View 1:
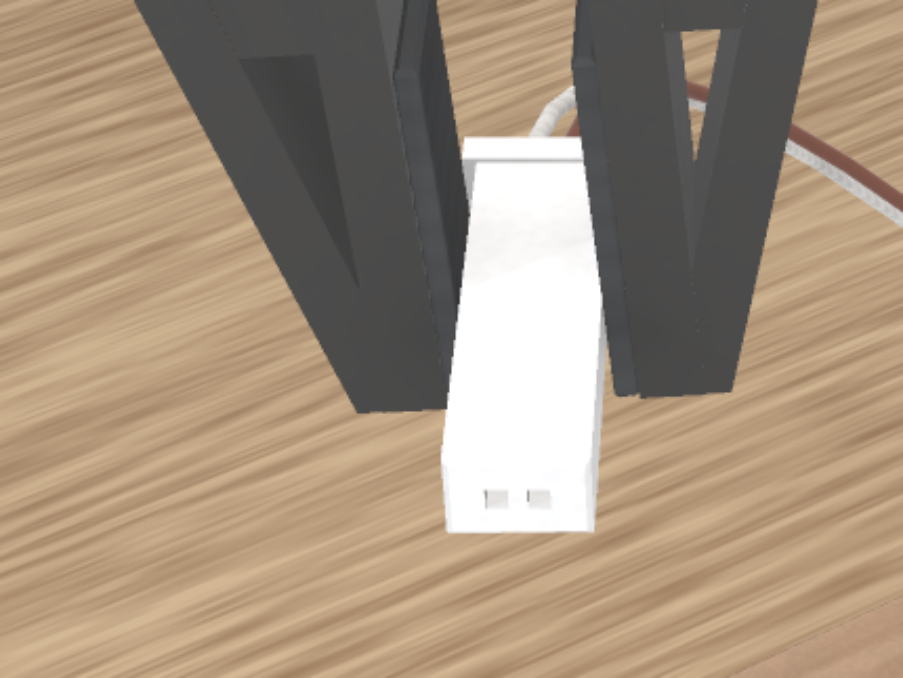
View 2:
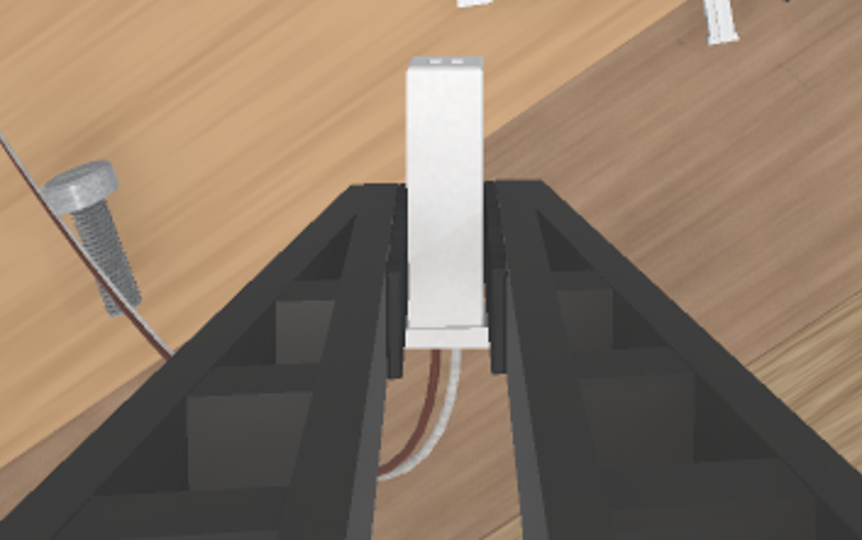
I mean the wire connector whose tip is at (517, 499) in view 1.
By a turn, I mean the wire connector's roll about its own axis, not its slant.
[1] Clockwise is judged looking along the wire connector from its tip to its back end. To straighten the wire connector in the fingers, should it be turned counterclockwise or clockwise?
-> Counterclockwise
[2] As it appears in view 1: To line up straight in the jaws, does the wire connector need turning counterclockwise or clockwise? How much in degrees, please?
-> Counterclockwise, 4 degrees
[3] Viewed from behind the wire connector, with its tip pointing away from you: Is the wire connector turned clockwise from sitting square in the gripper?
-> No
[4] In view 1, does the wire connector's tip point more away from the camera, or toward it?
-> Toward
